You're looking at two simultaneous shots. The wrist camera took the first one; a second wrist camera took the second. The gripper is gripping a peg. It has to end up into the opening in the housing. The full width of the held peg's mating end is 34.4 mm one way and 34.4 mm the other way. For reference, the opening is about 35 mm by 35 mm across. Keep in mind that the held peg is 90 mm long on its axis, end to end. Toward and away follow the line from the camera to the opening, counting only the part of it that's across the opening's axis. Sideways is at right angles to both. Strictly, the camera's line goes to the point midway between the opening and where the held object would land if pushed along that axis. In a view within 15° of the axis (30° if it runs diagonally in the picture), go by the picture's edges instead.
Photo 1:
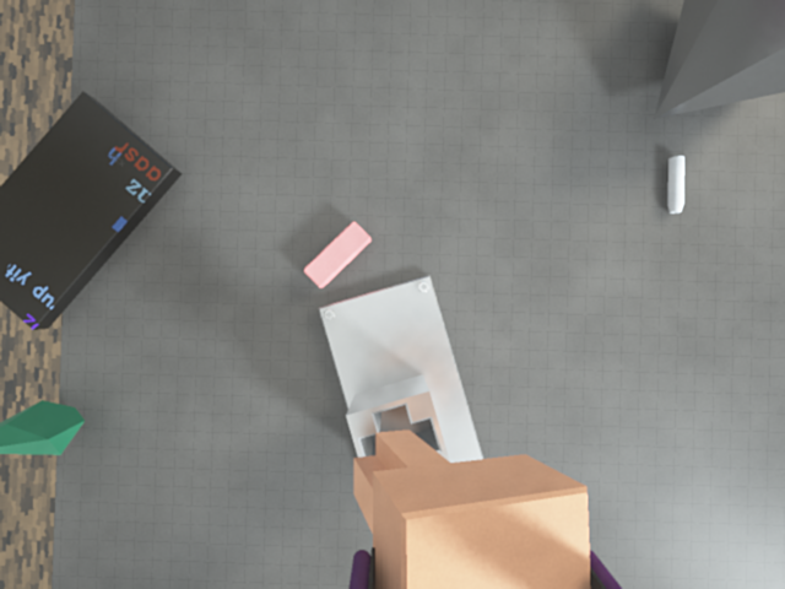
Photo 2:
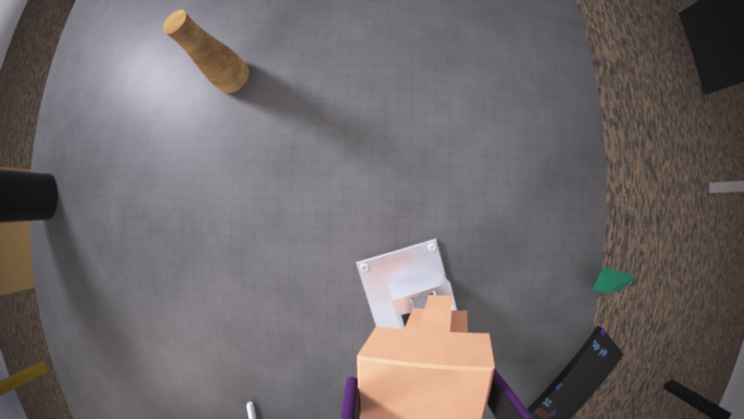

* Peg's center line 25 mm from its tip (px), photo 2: (435, 338)
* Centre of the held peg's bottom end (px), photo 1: (393, 471)
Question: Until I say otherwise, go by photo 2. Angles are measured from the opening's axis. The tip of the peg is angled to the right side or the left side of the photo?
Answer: It is angled to the right side.
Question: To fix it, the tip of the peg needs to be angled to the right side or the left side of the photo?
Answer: It needs to be angled to the left side.
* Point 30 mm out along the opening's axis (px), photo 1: (401, 471)
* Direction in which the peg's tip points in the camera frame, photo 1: [-0.28, 0.07, 0.96]
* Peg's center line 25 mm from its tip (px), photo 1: (411, 494)
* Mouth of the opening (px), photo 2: (428, 318)
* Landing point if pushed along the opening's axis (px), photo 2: (433, 311)
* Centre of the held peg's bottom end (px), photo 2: (439, 320)
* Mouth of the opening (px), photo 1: (399, 445)
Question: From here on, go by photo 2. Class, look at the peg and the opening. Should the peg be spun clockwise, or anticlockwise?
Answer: anticlockwise
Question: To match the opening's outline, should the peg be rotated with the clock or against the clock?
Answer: against
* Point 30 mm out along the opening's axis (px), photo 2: (437, 335)
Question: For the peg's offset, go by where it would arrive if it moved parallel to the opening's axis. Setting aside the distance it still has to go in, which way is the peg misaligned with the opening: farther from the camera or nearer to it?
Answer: Nearer
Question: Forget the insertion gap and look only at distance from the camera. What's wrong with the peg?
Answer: Too close to the camera.
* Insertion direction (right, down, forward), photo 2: [0.00, -0.01, 1.00]
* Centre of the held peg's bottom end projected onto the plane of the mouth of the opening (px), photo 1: (393, 456)
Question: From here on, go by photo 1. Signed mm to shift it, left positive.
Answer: -3 mm
